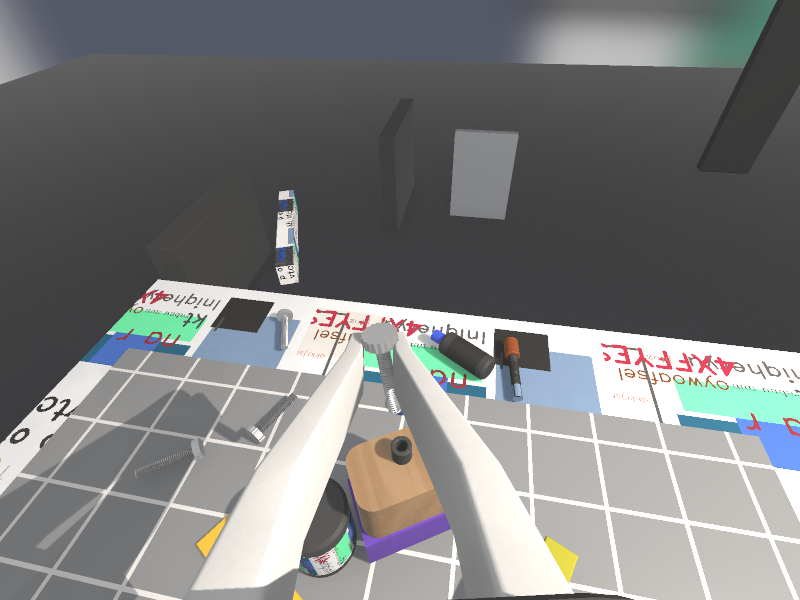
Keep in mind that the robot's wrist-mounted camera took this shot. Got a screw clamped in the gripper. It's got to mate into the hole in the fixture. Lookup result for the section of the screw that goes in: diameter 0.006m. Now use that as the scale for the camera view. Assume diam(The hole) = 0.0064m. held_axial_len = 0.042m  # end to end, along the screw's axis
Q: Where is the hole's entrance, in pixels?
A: [401, 445]

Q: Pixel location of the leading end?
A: [395, 409]

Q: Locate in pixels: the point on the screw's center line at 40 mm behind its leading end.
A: [379, 337]

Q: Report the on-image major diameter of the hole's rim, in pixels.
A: 12 px

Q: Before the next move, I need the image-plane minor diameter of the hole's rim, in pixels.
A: 11 px

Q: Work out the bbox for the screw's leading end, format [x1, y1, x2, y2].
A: [388, 404, 401, 414]

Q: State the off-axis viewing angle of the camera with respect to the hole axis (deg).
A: 28°

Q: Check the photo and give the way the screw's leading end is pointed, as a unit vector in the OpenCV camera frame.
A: [0.14, 0.84, 0.52]

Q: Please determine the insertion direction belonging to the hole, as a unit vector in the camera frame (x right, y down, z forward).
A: [0.02, 0.73, 0.68]

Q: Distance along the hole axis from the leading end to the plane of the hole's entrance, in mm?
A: 41.5 mm

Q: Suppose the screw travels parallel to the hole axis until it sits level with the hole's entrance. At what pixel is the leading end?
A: [398, 454]

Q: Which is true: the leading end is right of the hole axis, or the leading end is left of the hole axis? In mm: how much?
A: left, 1.9 mm

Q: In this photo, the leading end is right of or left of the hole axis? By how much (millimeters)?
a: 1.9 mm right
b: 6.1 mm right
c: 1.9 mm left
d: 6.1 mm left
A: c

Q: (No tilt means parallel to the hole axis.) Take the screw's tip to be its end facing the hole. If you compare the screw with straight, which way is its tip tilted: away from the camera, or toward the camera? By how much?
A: Toward the camera, 12 degrees

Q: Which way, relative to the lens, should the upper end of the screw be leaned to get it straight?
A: Toward the lens

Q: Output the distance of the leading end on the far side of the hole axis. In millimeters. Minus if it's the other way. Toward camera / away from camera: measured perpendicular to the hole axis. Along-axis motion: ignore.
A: -4.6

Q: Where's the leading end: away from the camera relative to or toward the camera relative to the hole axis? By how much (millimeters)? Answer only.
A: toward, 4.6 mm

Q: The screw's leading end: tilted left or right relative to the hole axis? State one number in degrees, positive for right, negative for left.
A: +6

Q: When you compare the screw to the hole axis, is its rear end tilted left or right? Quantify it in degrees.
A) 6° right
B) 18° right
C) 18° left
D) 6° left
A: D

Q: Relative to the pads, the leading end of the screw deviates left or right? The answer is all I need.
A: right
